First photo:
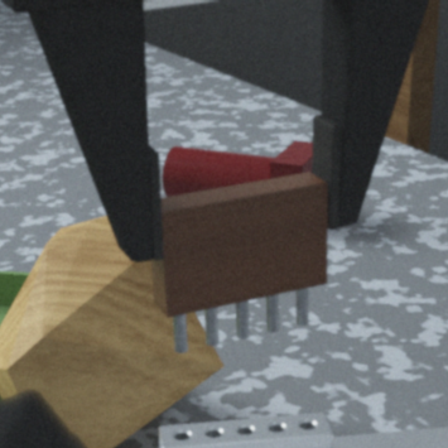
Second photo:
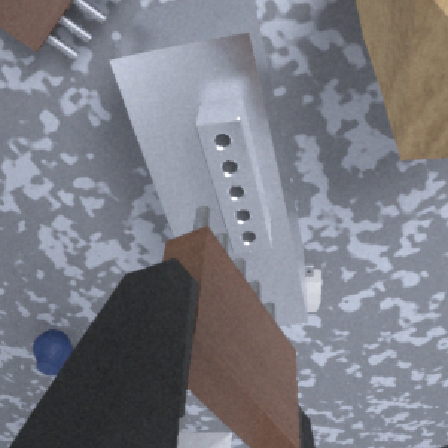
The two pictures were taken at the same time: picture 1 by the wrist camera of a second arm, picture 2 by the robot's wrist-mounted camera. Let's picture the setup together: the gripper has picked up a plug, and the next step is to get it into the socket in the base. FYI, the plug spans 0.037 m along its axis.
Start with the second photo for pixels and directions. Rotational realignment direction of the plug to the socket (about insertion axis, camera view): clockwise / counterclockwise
clockwise

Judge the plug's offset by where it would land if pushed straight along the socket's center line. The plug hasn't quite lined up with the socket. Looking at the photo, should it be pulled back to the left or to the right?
It should be pulled back to the left.

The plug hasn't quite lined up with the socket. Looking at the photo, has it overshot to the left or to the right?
It has overshot to the right.

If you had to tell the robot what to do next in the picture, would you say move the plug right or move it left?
I'd say move it left.
